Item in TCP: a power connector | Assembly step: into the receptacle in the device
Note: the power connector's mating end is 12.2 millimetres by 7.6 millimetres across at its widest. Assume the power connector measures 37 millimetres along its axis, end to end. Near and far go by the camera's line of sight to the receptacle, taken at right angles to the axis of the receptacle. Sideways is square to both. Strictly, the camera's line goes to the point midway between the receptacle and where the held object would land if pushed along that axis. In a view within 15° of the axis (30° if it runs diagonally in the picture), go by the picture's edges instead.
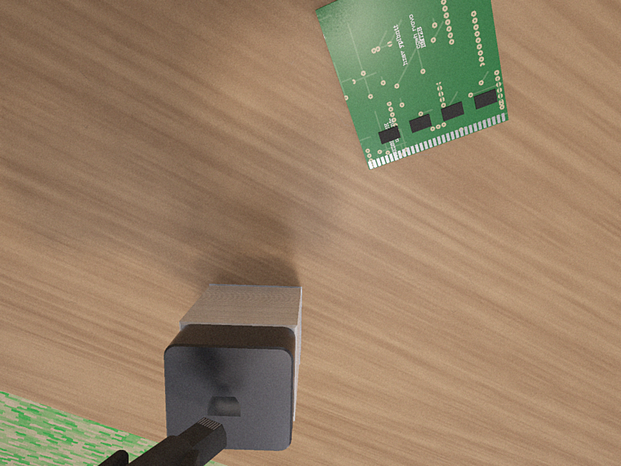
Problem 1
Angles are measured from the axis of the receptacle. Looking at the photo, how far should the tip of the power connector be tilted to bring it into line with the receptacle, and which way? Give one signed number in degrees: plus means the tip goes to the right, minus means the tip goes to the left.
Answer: -28°
